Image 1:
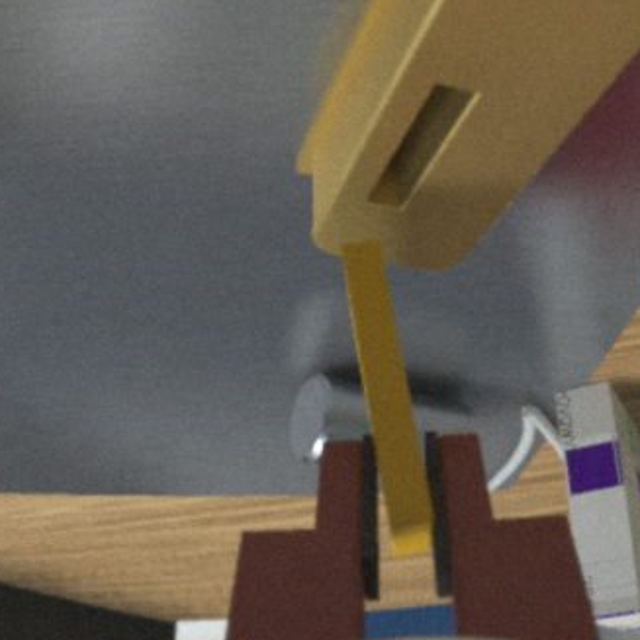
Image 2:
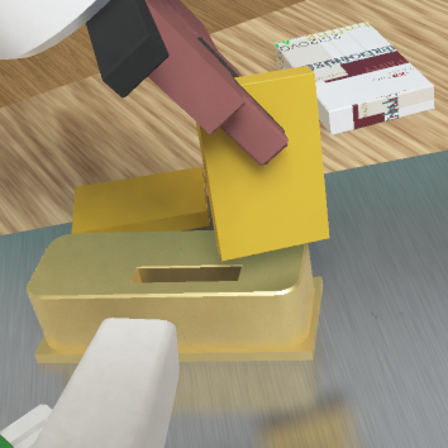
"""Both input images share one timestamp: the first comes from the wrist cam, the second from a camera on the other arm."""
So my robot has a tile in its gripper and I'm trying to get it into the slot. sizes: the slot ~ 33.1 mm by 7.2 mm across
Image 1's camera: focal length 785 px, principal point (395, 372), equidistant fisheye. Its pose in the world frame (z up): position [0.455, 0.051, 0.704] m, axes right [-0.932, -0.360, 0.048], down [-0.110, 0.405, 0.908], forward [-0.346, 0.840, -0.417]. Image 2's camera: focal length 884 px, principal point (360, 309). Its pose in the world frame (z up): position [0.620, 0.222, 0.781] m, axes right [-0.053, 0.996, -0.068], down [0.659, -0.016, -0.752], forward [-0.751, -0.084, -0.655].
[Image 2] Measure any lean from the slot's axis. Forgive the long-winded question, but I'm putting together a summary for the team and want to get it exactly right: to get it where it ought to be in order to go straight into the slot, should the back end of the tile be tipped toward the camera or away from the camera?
Toward
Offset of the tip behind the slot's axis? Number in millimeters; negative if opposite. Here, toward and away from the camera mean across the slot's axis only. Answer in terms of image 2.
-8.0
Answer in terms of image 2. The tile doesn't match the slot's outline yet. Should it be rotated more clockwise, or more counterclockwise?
It should be rotated more clockwise.
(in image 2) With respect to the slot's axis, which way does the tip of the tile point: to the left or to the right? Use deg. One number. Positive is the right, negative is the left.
-2.2
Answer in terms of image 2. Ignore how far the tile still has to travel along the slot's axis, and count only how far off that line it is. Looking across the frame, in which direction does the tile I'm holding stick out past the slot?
To the right.
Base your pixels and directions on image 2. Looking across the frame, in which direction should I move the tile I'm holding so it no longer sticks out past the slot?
To the left.
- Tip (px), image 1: (364, 284)
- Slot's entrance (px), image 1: (416, 152)
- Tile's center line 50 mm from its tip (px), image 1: (410, 536)
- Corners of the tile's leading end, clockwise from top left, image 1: (340, 244), (378, 237), (384, 317), (352, 323)
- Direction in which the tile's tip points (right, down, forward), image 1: [-0.17, -0.91, 0.37]
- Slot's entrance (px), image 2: (186, 273)
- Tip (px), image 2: (273, 244)
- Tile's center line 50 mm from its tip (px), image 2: (252, 81)
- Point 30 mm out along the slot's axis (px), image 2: (166, 192)
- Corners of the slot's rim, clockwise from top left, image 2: (137, 267), (241, 265), (237, 280), (131, 282)
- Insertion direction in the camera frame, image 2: [0.07, 0.75, 0.66]
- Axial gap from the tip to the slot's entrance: 10.3 mm
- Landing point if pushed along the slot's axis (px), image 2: (278, 271)
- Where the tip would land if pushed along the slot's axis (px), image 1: (363, 240)
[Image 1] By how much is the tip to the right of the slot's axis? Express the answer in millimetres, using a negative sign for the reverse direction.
-10.9
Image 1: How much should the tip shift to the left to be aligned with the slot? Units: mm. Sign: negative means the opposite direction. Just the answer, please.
-10.9
